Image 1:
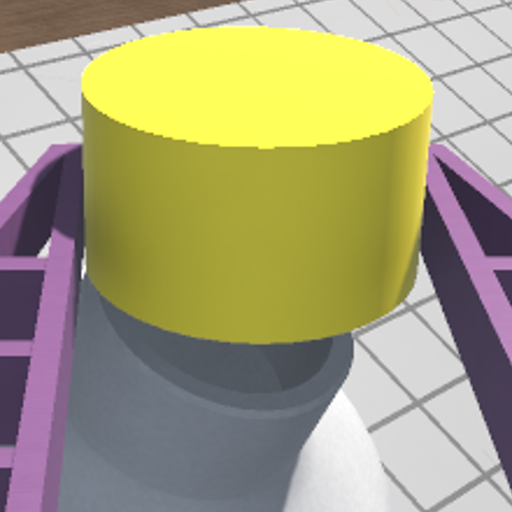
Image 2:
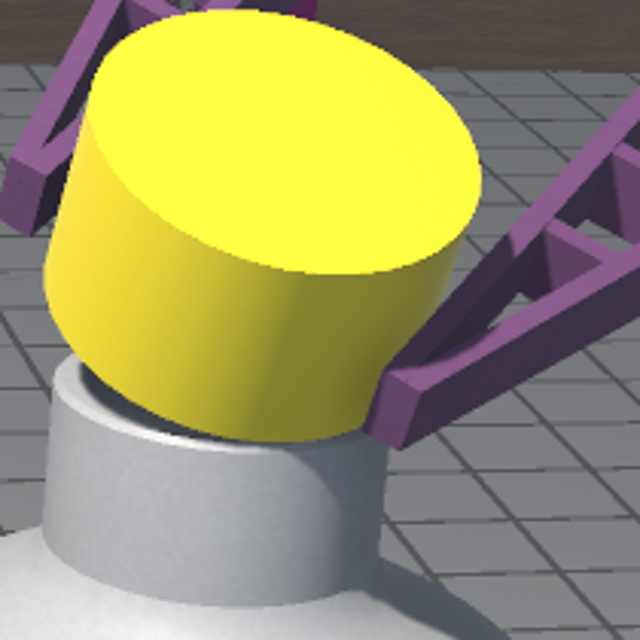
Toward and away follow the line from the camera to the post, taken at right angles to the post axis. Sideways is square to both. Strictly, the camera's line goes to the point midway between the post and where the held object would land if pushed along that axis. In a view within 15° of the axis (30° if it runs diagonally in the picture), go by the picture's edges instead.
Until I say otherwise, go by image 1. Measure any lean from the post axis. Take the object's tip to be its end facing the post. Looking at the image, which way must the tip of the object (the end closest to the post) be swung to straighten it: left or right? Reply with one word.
left
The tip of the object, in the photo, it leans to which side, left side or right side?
right
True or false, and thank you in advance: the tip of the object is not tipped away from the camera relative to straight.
True
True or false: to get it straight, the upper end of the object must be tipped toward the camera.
True
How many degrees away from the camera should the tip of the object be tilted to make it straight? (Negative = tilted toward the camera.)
10°
